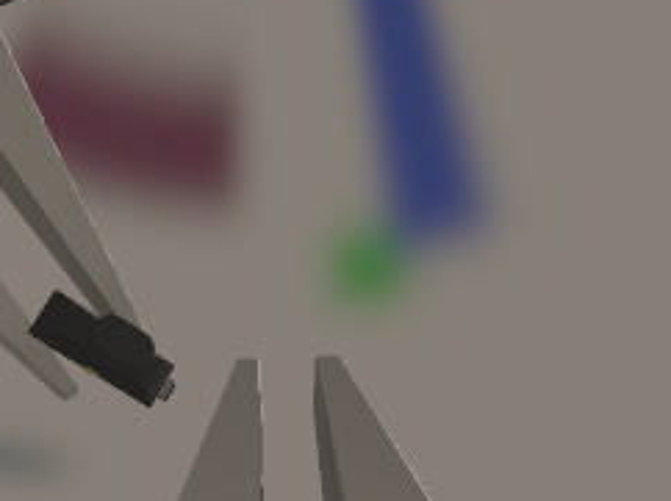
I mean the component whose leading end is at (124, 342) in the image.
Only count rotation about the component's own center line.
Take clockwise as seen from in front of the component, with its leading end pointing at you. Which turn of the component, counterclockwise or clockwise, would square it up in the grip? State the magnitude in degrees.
clockwise, 24°

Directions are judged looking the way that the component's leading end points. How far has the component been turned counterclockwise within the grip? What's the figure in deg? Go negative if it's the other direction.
-24

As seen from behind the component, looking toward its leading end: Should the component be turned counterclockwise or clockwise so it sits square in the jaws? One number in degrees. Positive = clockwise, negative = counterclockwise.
-24
